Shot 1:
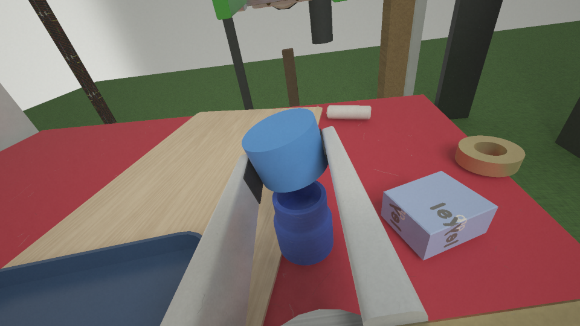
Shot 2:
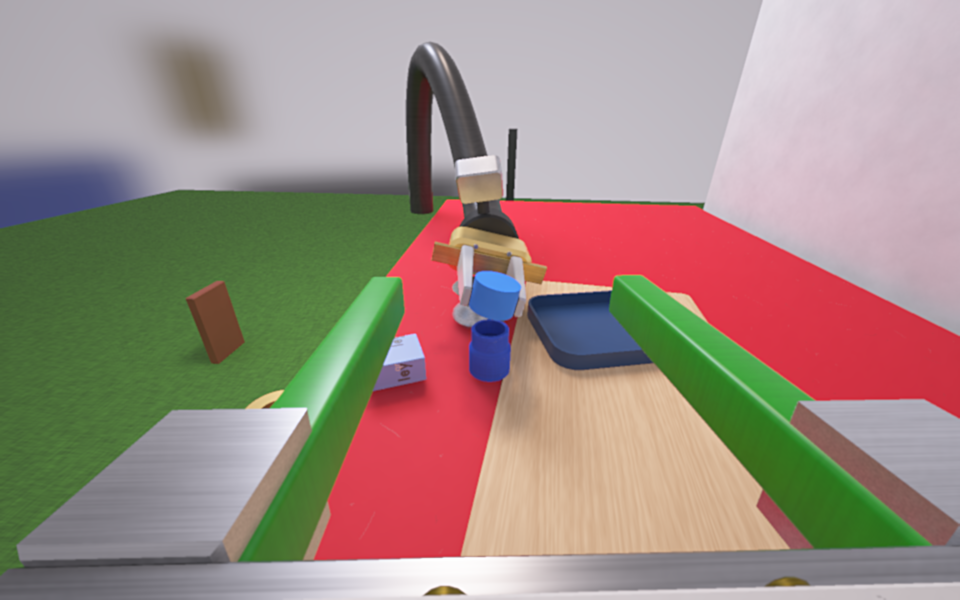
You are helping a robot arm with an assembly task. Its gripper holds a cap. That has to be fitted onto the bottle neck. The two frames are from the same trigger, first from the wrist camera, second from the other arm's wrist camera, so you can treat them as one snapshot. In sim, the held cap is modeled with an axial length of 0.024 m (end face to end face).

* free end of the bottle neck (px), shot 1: (298, 193)
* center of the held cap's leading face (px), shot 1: (294, 167)
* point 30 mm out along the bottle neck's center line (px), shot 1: (291, 148)
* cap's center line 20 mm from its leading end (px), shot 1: (280, 135)
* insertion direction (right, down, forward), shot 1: [0.13, 0.82, 0.56]
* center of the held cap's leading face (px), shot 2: (490, 308)
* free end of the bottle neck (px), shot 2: (490, 328)
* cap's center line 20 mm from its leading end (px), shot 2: (497, 286)
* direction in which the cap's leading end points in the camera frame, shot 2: [-0.23, 0.88, 0.42]
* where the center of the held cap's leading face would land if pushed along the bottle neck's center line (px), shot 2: (490, 328)
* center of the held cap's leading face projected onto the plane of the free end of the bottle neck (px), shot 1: (298, 193)
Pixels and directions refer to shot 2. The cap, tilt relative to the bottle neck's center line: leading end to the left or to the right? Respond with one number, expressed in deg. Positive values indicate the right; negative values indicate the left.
-13
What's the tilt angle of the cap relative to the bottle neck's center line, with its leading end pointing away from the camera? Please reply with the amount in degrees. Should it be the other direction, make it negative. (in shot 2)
-2
